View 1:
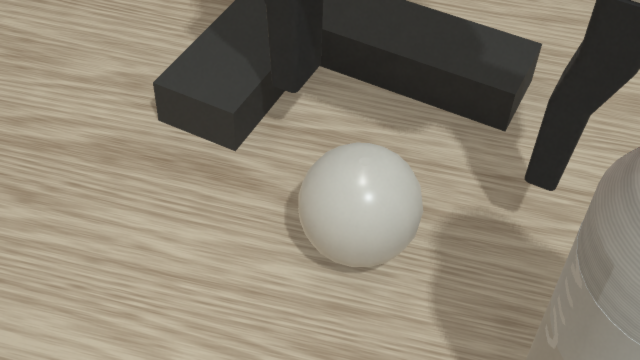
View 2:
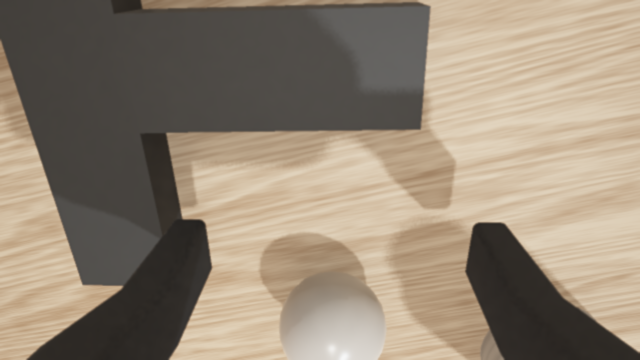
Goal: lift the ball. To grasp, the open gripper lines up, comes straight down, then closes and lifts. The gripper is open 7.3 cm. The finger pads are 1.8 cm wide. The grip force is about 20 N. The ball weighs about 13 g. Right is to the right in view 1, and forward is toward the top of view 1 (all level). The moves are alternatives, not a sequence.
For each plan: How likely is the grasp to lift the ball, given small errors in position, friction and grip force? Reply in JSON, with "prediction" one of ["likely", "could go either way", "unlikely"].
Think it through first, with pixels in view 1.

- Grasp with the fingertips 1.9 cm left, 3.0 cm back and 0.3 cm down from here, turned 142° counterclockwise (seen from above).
Open fingertips: [303, 115] and [417, 298]
Their height above the table: 2.0 cm
Way in: clear.
The fingers overlap it by 1.5 cm from their tips.
Width at the pads: 3.3 cm
Once gripped, the pads press on it about 10° from head-on.
Weight: about 13 g
Center of mass: [360, 204], 0.2 cm horizontally from the middle of where it's gripped
The pads can hold that.
Answer: {"prediction": "likely"}

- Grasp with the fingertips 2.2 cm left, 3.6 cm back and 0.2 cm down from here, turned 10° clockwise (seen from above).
Open fingertips: [245, 150] and [461, 279]
Their height above the table: 2.1 cm
Way in: clear.
The fingers overlap it by 1.4 cm from their tips.
Width at the pads: 3.3 cm
Once gripped, the pads press on it about 10° from head-on.
Weight: about 13 g
Center of mass: [360, 204], 0.7 cm horizontally from the middle of where it's gripped
The pads can hold that.
Answer: {"prediction": "likely"}

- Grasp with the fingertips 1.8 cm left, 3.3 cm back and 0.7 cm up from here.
Open fingertips: [244, 135] and [489, 234]
Their height above the table: 3.0 cm
Way in: clear.
The fingers overlap it by 0.5 cm from their tips.
They meet a corner or a slope.
That's too steep for friction to hold.
Answer: {"prediction": "unlikely"}

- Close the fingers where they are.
Open fingertips: [309, 77] and [532, 160]
Their height above the table: 2.3 cm
Way in: clear.
Between the pads: nothing. They close 0.9 cm to the side of it.
Answer: {"prediction": "unlikely"}

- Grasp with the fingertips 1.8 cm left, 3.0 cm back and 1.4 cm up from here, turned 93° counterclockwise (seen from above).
Open fingertips: [307, 254] and [412, 74]
Their height above the table: 3.8 cm
Way in: clear.
Between the pads: nothing. They close 0.3 cm short of it.
Answer: {"prediction": "unlikely"}
